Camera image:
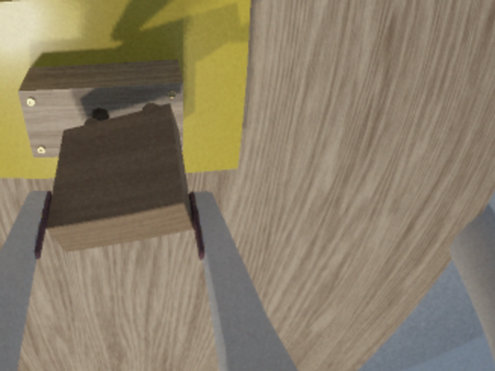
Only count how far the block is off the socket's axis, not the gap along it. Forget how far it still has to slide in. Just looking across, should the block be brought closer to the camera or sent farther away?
farther away
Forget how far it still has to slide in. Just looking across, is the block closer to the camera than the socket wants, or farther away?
closer
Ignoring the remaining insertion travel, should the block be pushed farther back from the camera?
Yes.
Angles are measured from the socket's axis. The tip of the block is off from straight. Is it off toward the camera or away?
toward
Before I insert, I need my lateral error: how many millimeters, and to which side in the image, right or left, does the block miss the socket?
3.6 mm, left
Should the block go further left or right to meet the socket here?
right
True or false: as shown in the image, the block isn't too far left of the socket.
False
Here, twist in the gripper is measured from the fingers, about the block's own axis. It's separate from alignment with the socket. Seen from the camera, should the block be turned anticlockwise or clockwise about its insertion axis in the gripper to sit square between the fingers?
Clockwise
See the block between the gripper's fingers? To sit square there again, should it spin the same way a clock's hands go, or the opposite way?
It should spin the same way as a clock's hands, by 18°.
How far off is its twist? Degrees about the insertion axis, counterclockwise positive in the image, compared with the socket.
+14
